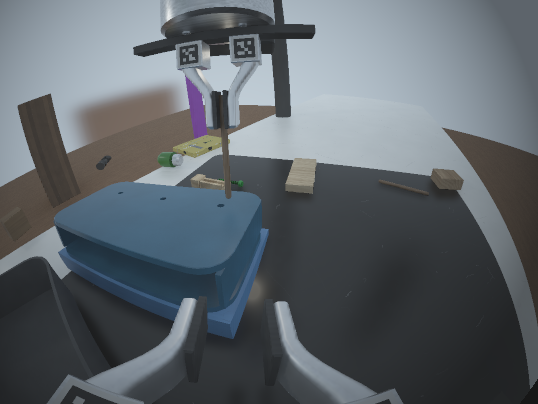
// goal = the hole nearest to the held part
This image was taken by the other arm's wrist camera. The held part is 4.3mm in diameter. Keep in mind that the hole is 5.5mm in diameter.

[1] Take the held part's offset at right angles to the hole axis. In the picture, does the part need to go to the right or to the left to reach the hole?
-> It needs to go to the left.
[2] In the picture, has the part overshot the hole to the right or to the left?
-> It has overshot to the right.
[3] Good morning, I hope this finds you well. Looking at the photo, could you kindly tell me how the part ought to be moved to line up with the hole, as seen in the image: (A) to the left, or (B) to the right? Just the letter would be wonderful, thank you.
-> A
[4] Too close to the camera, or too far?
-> Too close.
